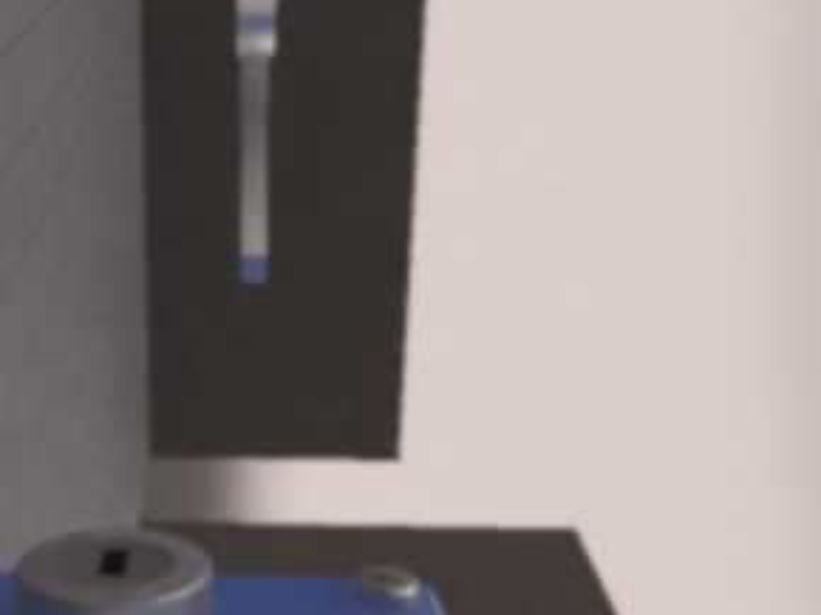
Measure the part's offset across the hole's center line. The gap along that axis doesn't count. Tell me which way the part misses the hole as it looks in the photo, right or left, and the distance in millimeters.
Right, 13.7 millimeters
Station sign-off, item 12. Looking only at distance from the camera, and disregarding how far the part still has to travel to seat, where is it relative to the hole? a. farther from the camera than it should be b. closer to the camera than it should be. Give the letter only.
a
